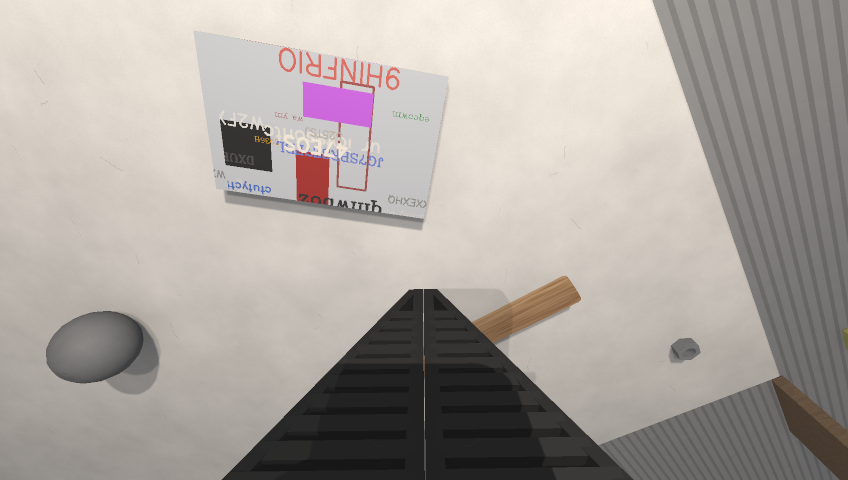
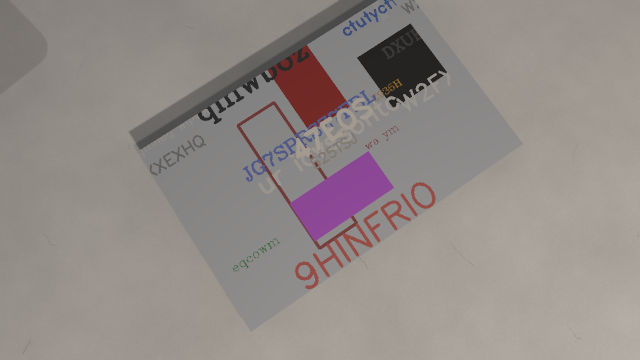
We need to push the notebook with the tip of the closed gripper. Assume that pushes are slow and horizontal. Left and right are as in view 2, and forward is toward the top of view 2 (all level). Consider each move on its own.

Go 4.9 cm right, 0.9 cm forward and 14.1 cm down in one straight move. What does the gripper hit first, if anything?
The notebook

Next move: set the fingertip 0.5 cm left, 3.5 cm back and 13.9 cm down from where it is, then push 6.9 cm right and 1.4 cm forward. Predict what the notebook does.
It slides, and turns counterclockwise by about 20° (seen from above).

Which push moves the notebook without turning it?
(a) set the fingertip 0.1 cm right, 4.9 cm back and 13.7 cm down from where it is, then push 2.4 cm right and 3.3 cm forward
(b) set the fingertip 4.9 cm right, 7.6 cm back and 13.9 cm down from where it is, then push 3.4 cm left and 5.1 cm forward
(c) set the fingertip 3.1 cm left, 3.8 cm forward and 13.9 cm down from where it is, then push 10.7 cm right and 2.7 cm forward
(a)

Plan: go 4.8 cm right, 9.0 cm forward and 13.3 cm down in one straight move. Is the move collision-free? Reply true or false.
true

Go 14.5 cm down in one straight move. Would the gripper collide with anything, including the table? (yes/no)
yes

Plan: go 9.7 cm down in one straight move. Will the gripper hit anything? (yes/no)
no
